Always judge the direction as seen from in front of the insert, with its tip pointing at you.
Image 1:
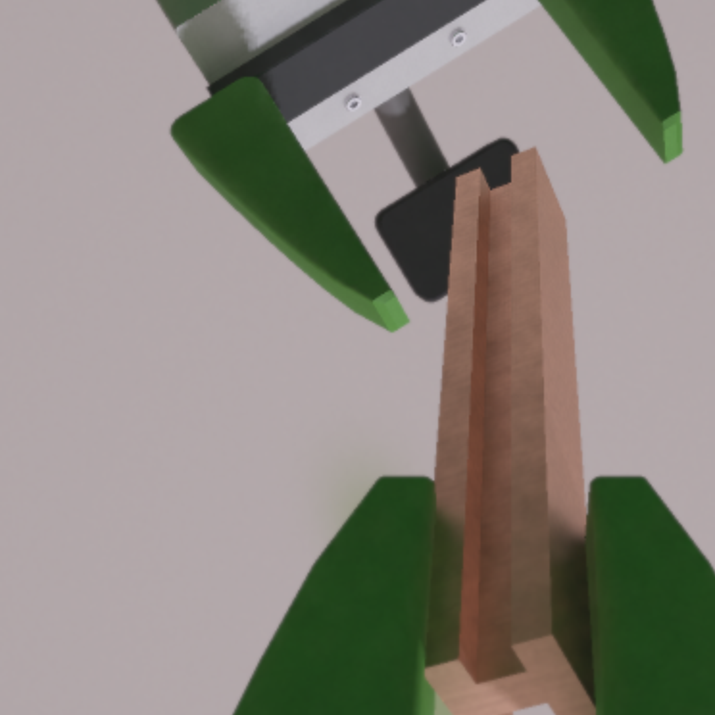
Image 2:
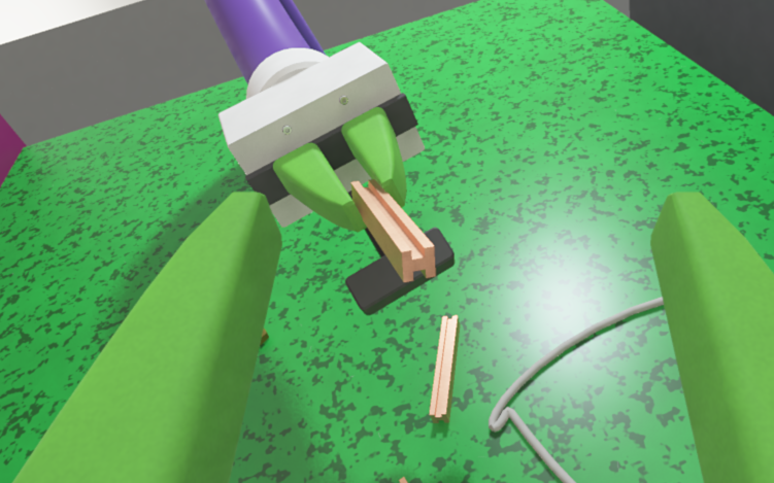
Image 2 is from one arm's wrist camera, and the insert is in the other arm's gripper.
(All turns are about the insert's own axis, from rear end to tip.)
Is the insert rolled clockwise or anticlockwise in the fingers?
Clockwise
